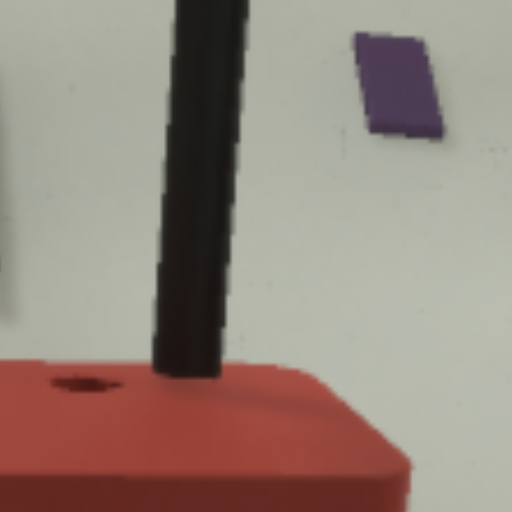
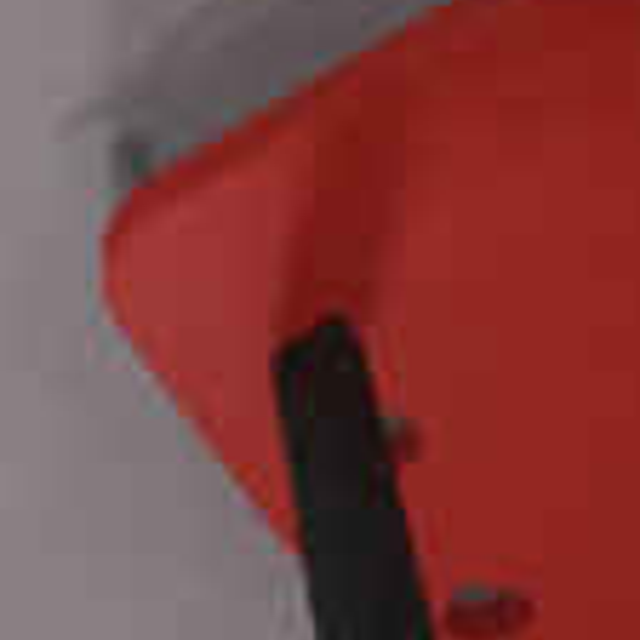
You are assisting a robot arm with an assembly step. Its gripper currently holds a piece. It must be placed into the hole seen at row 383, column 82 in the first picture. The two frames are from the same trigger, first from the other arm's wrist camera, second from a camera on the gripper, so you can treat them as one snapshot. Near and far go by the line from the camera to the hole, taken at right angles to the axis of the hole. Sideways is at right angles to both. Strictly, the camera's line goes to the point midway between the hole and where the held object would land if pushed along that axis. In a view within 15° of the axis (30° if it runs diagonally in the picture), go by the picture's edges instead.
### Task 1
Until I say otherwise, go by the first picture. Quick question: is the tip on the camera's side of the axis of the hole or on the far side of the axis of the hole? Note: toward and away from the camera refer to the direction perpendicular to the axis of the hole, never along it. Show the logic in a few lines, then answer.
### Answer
The first picture: tip at (181, 371), hole at (82, 383)
The second picture: tip at (318, 366), hole at (372, 449)
Let g be the gap along the axis, d the offset away from the first picture's camera, and s the offset to the right in the first picture
s ≈ 16.2 mm
In the first picture it looks 3.1 mm out along the axis: 0.97 g + 0.25 d - 0.01 s = 3.1
In the second picture it looks -3.4 mm across the axis (right is positive): -1.0 d - 0.04 s = -3.4
Solving: g = 2.7 mm, d = 2.8 mm
=> Far side
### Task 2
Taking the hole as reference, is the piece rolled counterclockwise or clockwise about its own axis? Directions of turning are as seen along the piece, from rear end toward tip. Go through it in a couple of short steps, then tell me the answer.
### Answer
Across its tip, its midline runs from (150, 365) to (213, 377)
Matched to the hole, that would run from (146, 370) to (215, 371)
So it's rolled about 40° clockwise
=> Clockwise
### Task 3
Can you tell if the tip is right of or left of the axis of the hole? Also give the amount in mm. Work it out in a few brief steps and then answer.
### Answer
Tip at (181, 371), hole at (82, 383)
Gap along the axis ≈ 2.6 mm
Pushed straight in, it lands at (180, 385)
Its miss has a component of 97.6 px right
Scale that way ≈ 6.02 px/mm
Offset = 97.6 / 6.02 = 16.2 mm
=> Right, 16.2 mm
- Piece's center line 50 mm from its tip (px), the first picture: (202, 72)
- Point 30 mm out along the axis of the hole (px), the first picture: (92, 207)
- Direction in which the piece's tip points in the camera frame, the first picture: [-0.03, 0.97, 0.24]
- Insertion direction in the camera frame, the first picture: [-0.03, 0.97, 0.24]
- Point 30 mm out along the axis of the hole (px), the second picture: (416, 636)
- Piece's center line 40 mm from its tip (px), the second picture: (373, 631)
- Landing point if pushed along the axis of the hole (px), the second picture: (315, 352)
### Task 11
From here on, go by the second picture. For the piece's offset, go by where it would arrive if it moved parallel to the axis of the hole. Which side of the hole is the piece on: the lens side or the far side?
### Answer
the lens side
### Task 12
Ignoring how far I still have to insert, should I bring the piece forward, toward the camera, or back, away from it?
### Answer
I should bring it back.
